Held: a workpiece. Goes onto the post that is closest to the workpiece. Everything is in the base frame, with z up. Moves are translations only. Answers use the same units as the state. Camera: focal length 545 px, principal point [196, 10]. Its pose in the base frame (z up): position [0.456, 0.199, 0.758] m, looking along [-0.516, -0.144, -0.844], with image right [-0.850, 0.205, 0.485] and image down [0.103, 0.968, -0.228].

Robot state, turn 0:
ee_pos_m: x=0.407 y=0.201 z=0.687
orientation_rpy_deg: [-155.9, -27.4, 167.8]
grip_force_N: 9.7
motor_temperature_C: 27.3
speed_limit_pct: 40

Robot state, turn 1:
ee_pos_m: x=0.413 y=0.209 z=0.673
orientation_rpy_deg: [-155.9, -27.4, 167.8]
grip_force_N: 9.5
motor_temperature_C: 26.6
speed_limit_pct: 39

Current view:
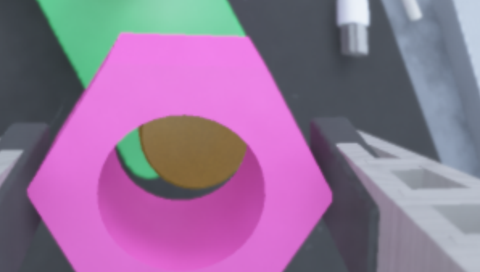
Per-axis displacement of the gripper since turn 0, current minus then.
x=0.006 y=0.008 z=-0.014
